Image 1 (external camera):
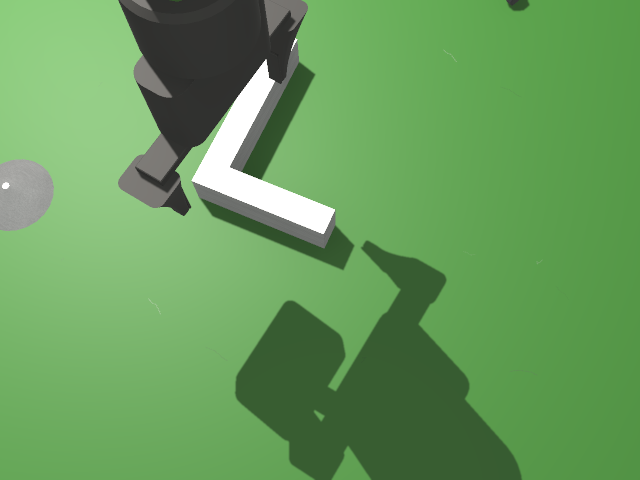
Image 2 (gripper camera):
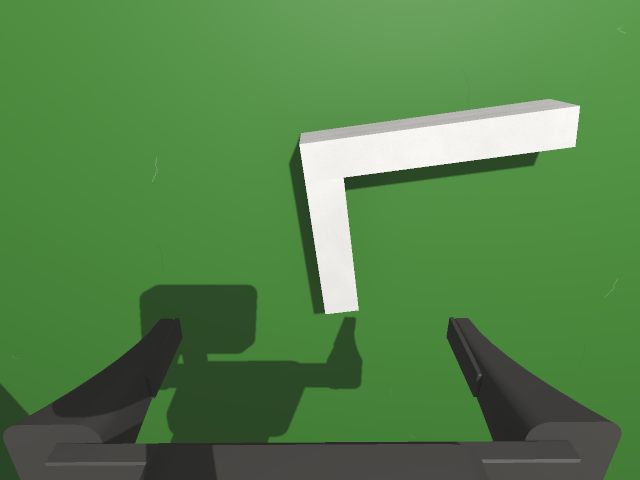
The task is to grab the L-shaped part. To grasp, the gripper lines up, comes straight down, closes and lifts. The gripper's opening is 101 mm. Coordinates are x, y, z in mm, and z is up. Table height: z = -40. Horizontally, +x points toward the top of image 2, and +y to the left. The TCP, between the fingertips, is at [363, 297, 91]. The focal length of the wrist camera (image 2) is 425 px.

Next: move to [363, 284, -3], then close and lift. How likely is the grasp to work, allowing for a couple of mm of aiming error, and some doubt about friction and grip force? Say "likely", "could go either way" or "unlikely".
unlikely

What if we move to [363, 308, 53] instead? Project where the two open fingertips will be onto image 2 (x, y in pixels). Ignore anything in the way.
[179, 277] and [399, 277]

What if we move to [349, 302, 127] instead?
[137, 432] and [456, 430]
